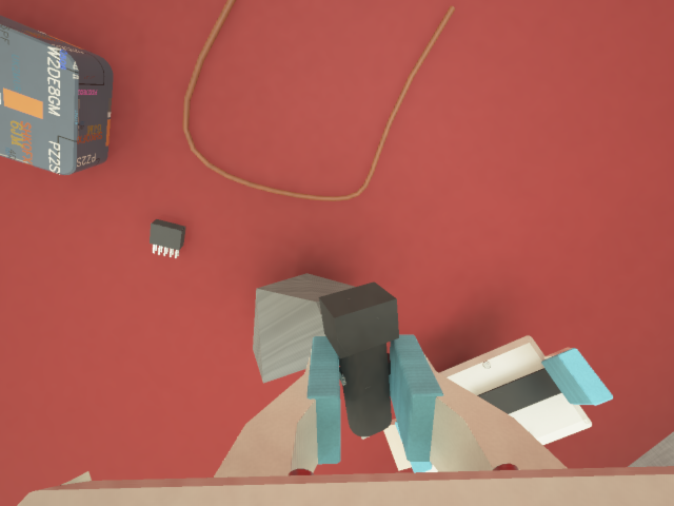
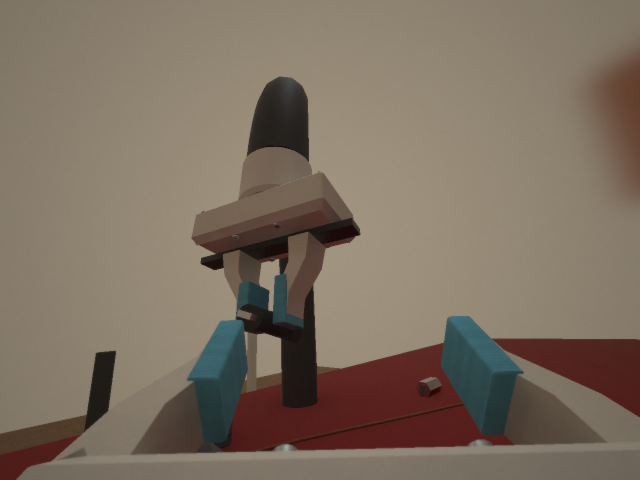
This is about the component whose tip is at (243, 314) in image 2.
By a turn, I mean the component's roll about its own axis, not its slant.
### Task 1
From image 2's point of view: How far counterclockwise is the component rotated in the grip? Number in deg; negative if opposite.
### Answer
-19
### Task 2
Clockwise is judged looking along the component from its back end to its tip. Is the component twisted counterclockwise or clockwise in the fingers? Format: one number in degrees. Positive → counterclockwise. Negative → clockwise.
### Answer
19
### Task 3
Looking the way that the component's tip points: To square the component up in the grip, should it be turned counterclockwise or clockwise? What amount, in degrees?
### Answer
19° clockwise
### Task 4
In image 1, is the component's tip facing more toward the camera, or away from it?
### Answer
away
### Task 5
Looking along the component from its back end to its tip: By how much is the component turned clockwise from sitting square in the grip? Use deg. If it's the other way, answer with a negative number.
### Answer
-19
